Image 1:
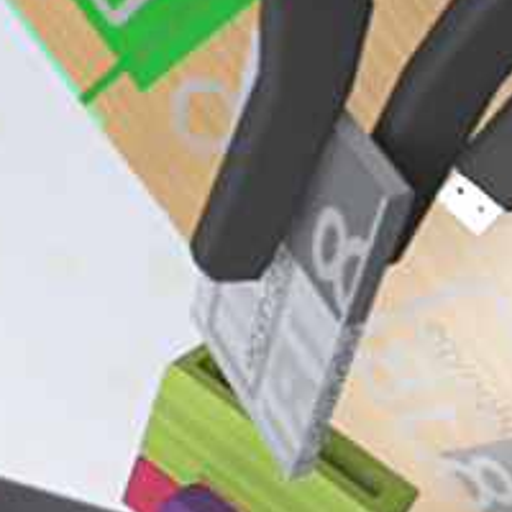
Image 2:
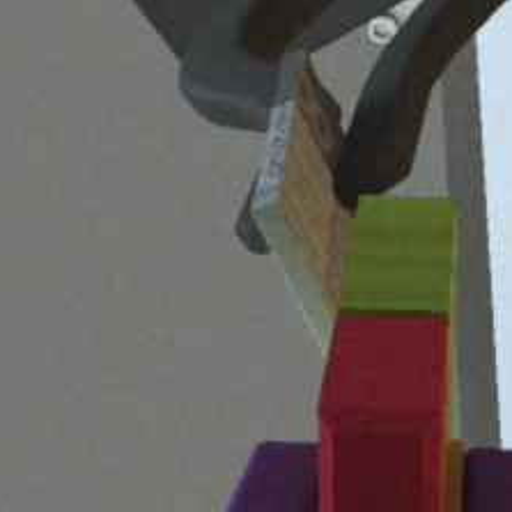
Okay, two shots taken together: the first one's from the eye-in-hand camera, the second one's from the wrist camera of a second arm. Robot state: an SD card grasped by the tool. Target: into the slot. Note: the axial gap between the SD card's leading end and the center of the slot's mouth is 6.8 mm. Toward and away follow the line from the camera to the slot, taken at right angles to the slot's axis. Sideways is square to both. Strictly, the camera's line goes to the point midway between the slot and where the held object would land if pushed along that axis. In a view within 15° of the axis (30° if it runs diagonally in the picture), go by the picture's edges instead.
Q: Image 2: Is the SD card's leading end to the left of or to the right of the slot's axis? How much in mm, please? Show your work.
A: Leading end at (328, 336), slot at (408, 368)
Gap along the axis ≈ 6.8 mm
Pushed straight in, it lands at (317, 391)
Its miss has a component of 86.3 px to the left
Scale that way ≈ 13.84 px/mm
Offset = 86.3 / 13.84 = 6.2 mm
Answer: 6.2 mm left
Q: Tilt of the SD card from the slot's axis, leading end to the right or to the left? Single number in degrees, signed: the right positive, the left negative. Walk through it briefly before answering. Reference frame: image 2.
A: Leading end at (328, 336)
20 mm back along its center line: (339, 213)
If it were straight, that would be at (355, 204)
The difference has a component of 14.7 px to the left
At about 11.15 px/mm, that's 14.7 / 11.15 = 1.3 mm
Its tail end leans asin(1.3 / 20) = 4° that way, so its leading end points to the right
Answer: 4
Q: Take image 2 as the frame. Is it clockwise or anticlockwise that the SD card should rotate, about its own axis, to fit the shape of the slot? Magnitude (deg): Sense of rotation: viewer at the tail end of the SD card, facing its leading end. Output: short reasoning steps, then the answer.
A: Across its leading end, its midline runs from (316, 340) to (341, 331)
Matched to the slot, that would run from (315, 336) to (342, 335)
So it's rolled about 23° clockwise
Answer: 23 deg anticlockwise
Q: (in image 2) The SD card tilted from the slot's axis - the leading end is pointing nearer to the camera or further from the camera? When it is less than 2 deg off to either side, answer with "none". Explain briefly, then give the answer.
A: Leading end at (328, 336)
20 mm back along its center line: (339, 213)
If it were straight, that would be at (355, 204)
The difference has a component of 11.7 px further from the camera
At about 9.71 px/mm, that's 11.7 / 9.71 = 1.2 mm
Its tail end leans asin(1.2 / 20) = 3° that way, so its leading end points nearer to the camera
Answer: Nearer
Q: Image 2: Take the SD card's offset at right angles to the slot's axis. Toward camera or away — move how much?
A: 3.2 mm toward the camera.
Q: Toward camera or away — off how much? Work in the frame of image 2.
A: 3.2 mm away from the camera.
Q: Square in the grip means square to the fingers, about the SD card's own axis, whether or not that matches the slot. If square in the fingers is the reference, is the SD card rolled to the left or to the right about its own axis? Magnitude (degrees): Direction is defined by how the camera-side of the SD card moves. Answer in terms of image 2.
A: 11 deg right
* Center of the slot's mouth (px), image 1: (289, 422)
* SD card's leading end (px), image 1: (246, 392)
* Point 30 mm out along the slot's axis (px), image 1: (404, 172)
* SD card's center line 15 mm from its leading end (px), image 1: (280, 273)
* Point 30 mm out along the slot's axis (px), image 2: (431, 166)
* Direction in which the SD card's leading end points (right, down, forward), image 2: [0.05, 0.31, -0.95]
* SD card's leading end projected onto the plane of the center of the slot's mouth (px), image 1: (227, 440)
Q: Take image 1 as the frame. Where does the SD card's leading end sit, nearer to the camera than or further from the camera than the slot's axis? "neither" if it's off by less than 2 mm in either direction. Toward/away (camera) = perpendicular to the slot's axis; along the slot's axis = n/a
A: Nearer
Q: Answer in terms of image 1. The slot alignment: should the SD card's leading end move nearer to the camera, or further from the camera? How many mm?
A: 4.8 mm further
